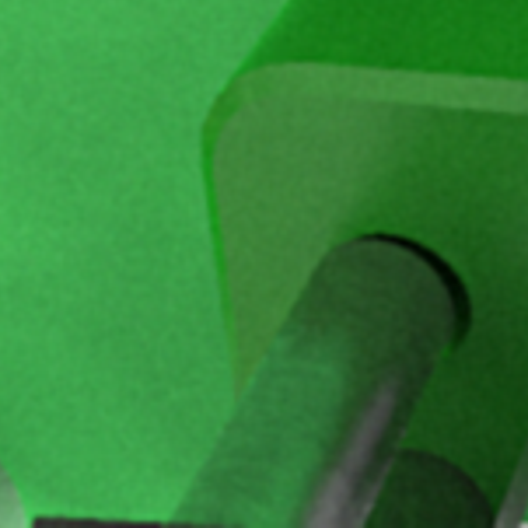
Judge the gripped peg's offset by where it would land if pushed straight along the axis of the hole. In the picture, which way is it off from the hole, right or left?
left
